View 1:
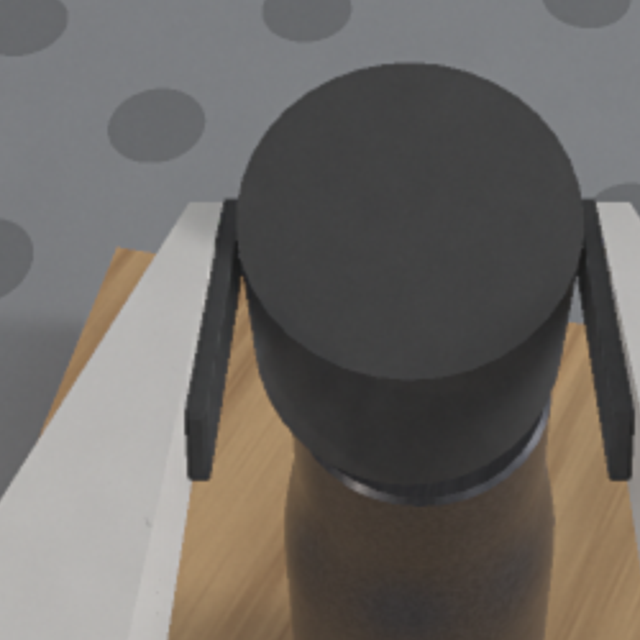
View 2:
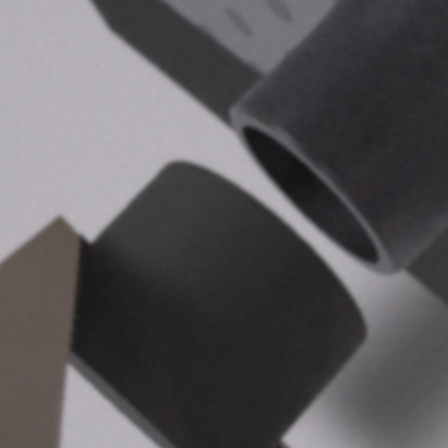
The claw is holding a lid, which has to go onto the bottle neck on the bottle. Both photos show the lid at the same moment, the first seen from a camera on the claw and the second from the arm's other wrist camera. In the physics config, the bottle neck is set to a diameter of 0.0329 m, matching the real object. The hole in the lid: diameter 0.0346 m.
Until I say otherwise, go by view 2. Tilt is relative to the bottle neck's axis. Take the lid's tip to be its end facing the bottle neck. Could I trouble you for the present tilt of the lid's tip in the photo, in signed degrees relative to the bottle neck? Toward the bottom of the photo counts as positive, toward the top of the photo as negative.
-3°
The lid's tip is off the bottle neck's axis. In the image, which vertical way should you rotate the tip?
Down
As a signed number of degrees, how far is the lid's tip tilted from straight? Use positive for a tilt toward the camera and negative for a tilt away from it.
-9°
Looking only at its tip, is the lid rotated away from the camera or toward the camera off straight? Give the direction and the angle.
Away from the camera, 9°
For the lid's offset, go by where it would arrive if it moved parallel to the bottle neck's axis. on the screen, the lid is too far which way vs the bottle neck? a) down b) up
a
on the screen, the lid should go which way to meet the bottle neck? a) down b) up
b
